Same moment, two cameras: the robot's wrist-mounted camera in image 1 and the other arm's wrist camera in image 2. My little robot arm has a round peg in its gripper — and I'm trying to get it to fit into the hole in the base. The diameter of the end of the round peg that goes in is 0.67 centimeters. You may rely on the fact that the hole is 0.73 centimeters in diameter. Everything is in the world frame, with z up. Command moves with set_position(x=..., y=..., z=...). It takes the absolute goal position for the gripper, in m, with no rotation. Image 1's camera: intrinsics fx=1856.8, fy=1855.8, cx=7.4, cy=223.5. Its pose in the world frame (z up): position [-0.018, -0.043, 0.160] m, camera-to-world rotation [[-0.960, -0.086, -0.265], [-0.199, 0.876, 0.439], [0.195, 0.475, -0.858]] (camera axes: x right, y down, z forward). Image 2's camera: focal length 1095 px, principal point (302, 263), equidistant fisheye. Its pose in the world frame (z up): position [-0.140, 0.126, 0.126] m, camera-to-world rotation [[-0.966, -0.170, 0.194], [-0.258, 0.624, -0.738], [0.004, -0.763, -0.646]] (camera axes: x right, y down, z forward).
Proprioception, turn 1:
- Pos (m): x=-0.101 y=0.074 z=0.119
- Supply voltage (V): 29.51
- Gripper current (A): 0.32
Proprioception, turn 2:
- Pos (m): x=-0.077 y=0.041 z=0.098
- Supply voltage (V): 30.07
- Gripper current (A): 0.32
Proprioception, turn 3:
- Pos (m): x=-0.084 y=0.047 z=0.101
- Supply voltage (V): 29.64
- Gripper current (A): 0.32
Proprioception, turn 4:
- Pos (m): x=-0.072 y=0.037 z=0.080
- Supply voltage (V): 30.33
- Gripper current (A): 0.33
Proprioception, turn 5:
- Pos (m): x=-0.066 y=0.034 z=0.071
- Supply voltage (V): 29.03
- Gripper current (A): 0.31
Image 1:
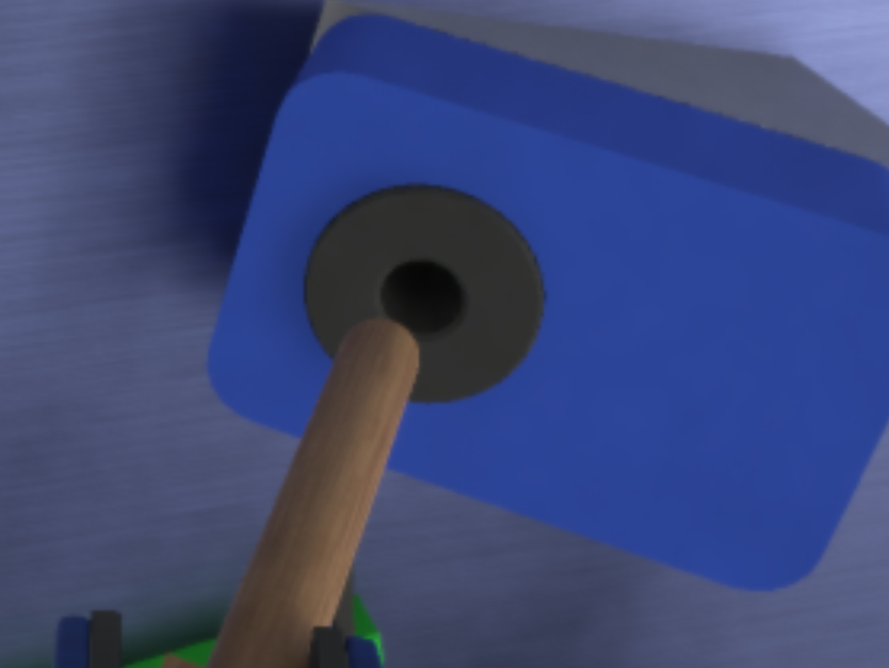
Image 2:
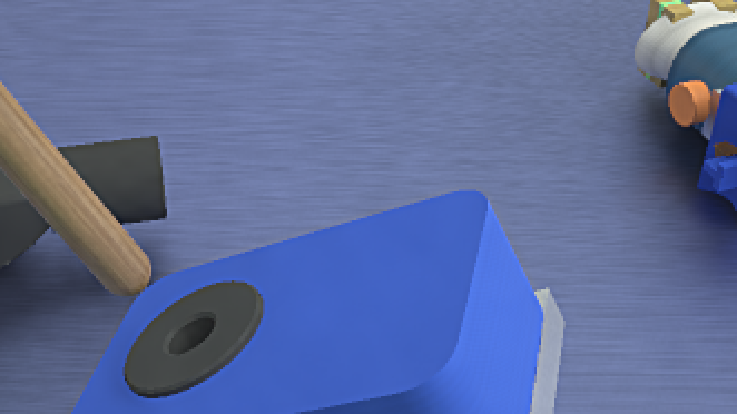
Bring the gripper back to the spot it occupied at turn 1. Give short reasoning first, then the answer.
Now at x=-0.066 y=0.034 z=0.071
Move by x=-0.035 y=0.040 z=0.048
x: -0.066 - 0.035 = -0.101
y: 0.034 + 0.040 = 0.074
z: 0.071 + 0.048 = 0.119
So: set_position(x=-0.101, y=0.074, z=0.119)
